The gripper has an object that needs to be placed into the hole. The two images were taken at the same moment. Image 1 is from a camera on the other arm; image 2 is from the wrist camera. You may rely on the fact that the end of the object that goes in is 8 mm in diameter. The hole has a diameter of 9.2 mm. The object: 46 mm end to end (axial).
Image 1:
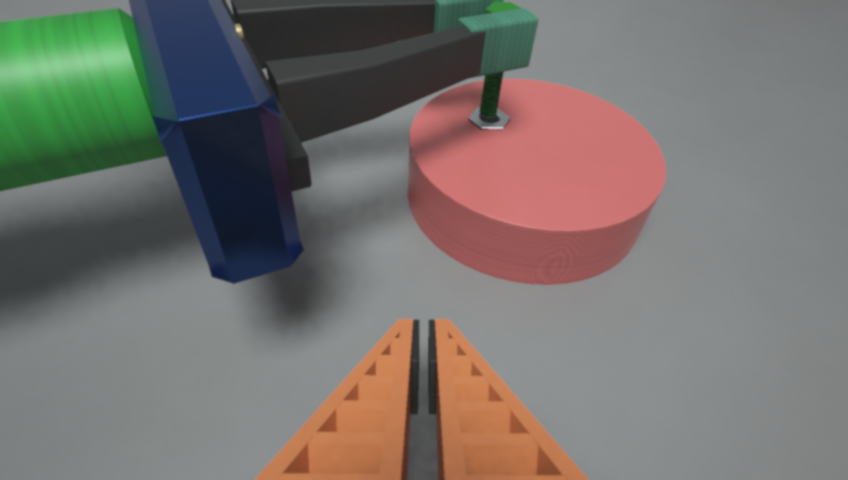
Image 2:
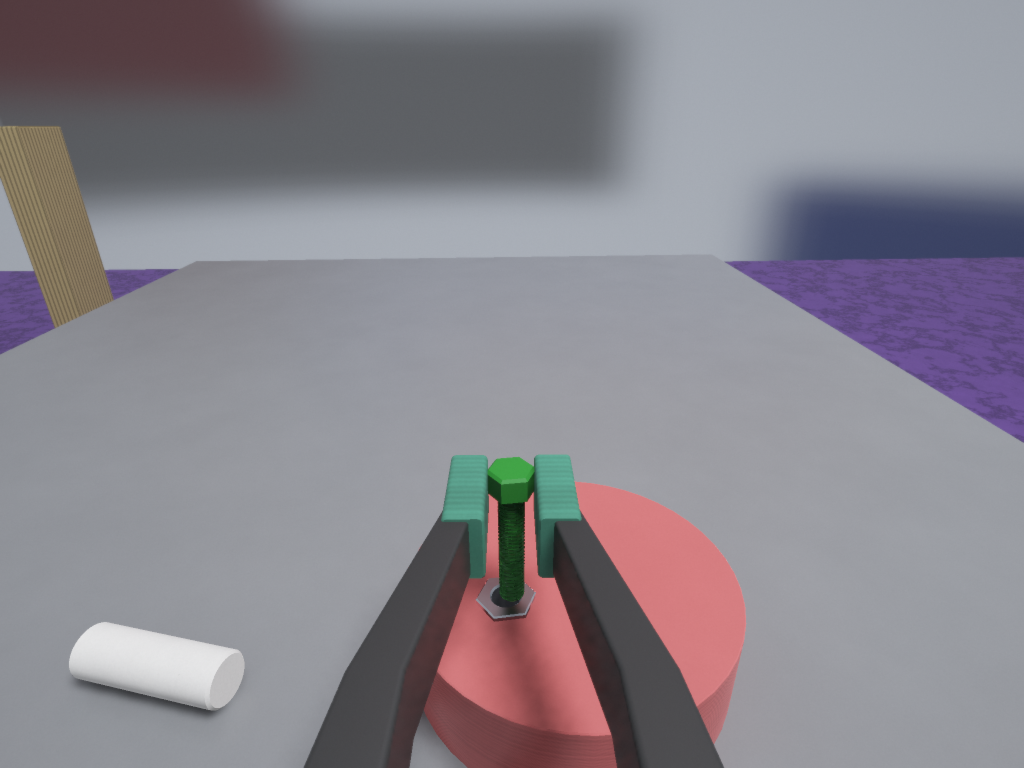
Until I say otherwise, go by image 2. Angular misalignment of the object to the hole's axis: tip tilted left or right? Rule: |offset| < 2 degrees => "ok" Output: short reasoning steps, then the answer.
Tip at (511, 592)
30 mm back along its center line: (511, 514)
If it were straight, that would be at (511, 514)
The difference has a component of 0.0 px left
At about 3.46 px/mm, that's 0.0 / 3.46 = 0.0 mm
Its top leans asin(0.0 / 30) = 0° that way
Answer: ok
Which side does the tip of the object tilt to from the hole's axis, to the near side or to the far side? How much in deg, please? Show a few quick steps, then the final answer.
If it were straight, the object would be seen about 45° from end-on
It's seen about 45° from end-on
Its top leans 45 - 45 = 0°
Answer: 0 degrees
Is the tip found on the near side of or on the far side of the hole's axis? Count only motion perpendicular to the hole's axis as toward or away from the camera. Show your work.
Image 2: tip at (511, 592), hole at (506, 595)
Image 1: tip at (487, 112), hole at (489, 116)
Let g be the gap along the axis, d the offset away from image 2's camera, and s the offset to the right in image 2
s ≈ 1.9 mm
In image 2 it looks 0.7 mm out along the axis: 0.7 g + 0.71 d = 0.7
In image 1 it looks -1.1 mm across the axis (right is positive): 0.8 d + 0.59 s = -1.1
Solving: g = 3.8 mm, d = -2.8 mm
Answer: near side
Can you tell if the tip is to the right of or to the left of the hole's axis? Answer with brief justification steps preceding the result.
Tip at (511, 592), hole at (506, 595)
Gap along the axis ≈ 3.8 mm
Pushed straight in, it lands at (511, 601)
Its miss has a component of 5.8 px right
Scale that way ≈ 3.16 px/mm
Offset = 5.8 / 3.16 = 1.8 mm
Answer: right
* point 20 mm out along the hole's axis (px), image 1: (496, 76)
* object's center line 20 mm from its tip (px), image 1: (494, 70)
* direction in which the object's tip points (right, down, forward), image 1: [-0.05, 0.70, 0.72]
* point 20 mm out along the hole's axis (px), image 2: (505, 545)
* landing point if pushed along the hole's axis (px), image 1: (486, 120)
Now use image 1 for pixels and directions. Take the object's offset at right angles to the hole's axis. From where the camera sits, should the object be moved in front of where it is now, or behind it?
behind
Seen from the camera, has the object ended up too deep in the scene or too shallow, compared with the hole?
Too shallow
